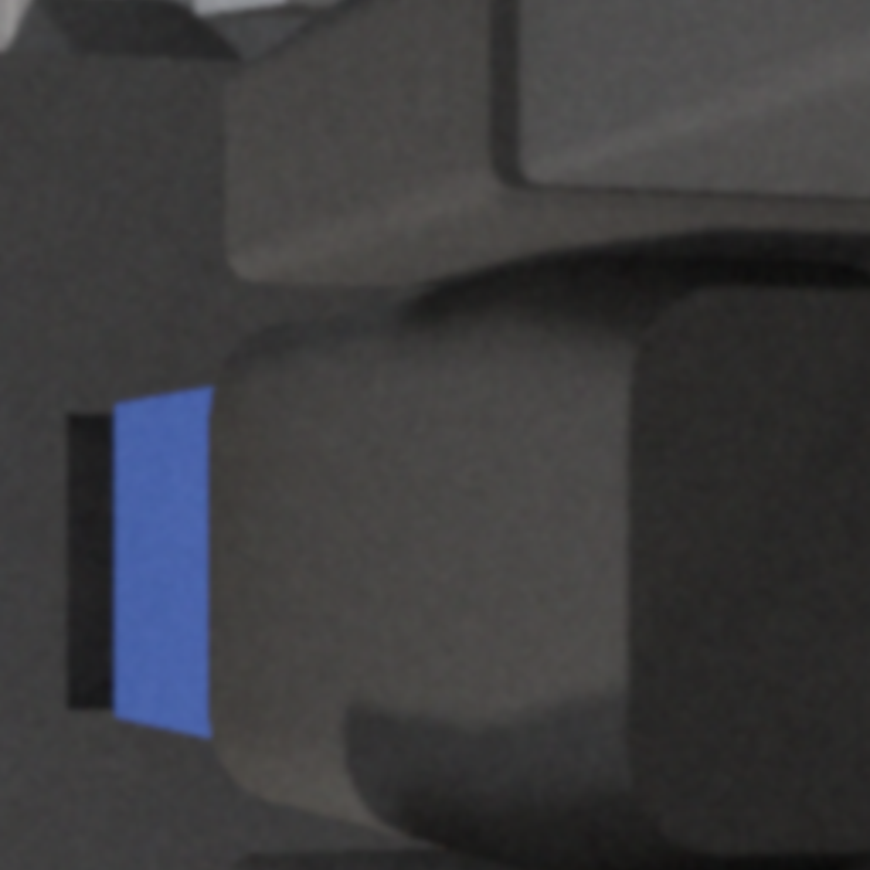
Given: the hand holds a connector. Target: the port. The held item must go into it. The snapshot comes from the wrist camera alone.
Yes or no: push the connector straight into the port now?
Yes. It's lined up and straight, so guide it straight in.
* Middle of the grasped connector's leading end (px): (223, 560)
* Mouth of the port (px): (172, 561)
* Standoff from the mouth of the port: 7.4 mm
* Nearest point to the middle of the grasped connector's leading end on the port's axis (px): (223, 561)
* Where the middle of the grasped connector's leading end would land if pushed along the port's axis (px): (171, 561)
